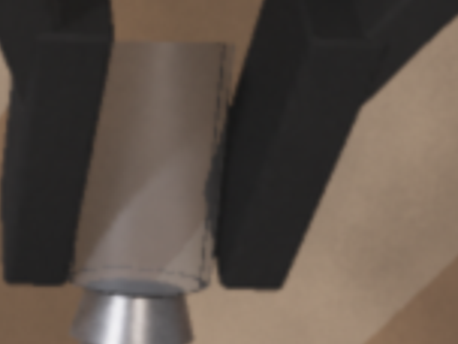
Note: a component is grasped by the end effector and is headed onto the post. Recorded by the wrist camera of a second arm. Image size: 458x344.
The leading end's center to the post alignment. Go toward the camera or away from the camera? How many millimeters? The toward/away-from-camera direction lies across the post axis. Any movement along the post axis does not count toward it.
0.0 mm
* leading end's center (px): (135, 280)
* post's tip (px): (134, 287)
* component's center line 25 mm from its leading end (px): (152, 72)
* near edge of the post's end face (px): (134, 298)
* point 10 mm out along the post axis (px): (141, 207)
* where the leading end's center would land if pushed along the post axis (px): (134, 287)
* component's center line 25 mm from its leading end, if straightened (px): (152, 72)
